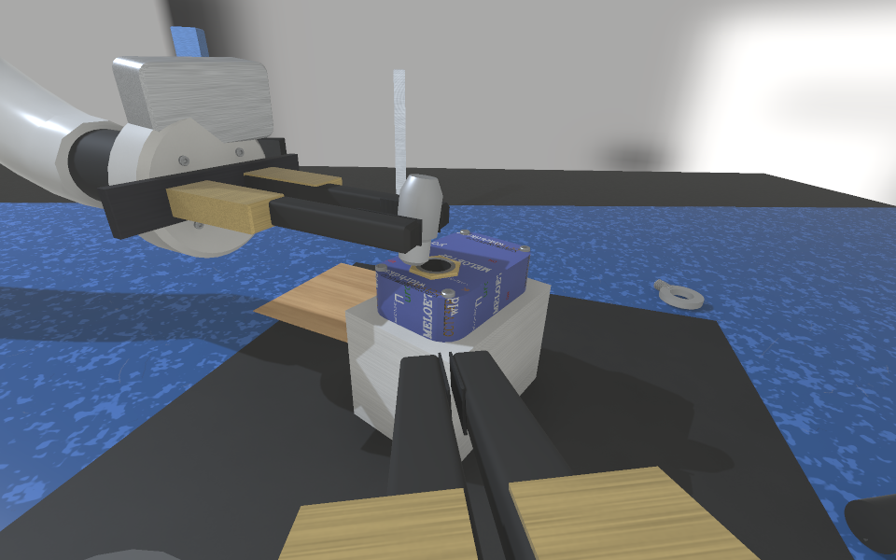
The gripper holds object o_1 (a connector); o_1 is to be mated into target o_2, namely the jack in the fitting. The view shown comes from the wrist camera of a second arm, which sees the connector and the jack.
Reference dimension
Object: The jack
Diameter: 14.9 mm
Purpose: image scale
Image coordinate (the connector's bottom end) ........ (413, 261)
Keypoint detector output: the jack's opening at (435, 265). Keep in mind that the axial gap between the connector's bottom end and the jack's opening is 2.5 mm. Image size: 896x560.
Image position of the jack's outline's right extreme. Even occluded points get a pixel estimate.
(451, 265)
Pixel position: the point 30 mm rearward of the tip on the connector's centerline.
(420, 198)
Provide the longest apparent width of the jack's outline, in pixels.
31 px
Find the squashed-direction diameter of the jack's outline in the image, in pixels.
12 px
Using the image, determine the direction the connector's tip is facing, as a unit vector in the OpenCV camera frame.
[-0.15, 0.92, 0.37]
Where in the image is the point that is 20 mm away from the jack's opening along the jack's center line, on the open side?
(436, 225)
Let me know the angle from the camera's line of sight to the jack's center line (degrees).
66°
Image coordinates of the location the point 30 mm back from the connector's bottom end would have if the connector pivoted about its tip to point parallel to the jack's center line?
(412, 198)
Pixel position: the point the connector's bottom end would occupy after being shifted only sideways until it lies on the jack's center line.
(435, 260)
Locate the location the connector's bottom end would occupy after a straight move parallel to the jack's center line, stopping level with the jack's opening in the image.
(413, 266)
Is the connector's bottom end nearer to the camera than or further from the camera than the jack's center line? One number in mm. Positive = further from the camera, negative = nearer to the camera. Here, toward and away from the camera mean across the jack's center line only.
-2.2
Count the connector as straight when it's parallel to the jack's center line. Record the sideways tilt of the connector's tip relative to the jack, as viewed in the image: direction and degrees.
Left, 7°
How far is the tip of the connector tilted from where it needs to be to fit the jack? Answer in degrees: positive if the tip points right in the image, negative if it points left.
-7°
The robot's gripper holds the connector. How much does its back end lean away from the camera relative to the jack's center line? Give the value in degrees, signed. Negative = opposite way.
4
